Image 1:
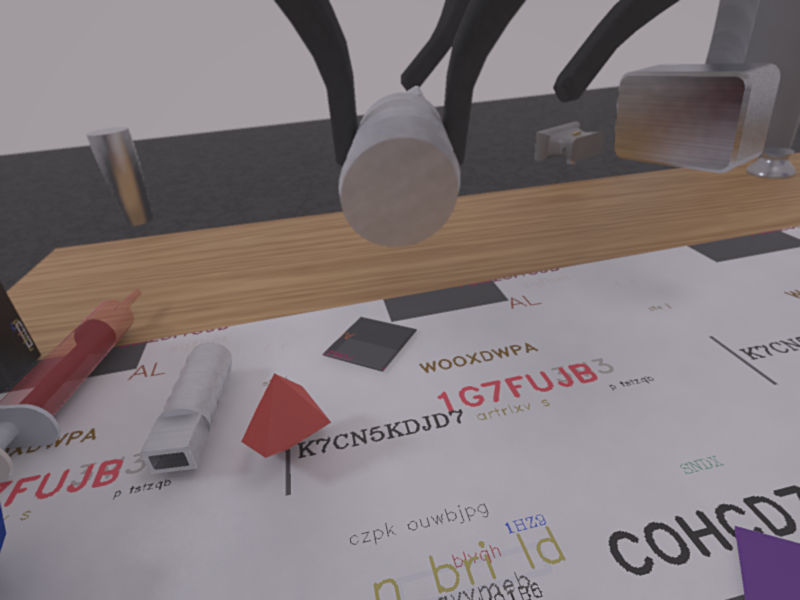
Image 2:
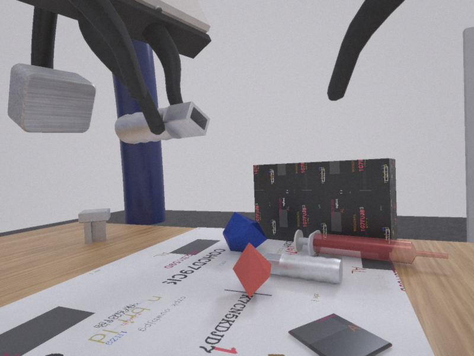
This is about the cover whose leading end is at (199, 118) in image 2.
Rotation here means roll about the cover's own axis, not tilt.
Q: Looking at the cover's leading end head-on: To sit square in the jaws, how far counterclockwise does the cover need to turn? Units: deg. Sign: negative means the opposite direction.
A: 30

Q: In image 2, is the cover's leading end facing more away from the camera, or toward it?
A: toward

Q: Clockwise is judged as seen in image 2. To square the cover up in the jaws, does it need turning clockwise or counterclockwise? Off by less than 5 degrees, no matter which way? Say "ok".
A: counterclockwise

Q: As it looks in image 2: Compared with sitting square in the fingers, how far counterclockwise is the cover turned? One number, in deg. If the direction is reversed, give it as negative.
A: -30
